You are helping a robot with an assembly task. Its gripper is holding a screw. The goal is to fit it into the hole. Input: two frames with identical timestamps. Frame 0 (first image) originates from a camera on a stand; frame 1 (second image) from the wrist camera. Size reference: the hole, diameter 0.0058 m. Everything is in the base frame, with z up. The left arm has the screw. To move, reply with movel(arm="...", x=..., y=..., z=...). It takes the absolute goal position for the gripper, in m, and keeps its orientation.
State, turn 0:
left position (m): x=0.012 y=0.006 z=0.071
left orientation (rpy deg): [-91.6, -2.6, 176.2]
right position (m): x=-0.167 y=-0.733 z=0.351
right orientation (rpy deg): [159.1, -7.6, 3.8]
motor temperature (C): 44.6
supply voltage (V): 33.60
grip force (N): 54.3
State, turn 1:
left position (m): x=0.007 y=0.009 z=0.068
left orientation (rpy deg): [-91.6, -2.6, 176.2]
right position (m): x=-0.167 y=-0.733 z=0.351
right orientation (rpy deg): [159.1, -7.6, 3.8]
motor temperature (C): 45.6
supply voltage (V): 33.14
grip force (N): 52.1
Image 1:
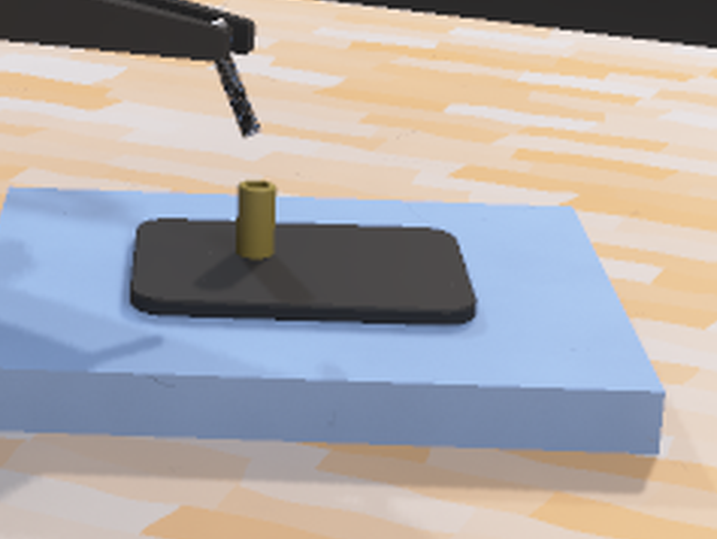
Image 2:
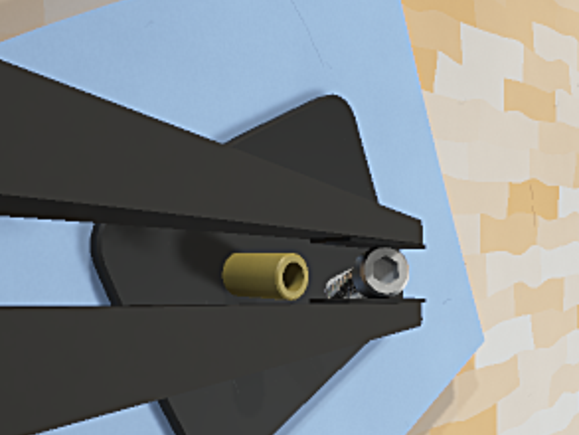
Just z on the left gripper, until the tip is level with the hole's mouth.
movel(arm="left", x=0.007, y=0.009, z=0.055)
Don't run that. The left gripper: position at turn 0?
x=0.012 y=0.006 z=0.071
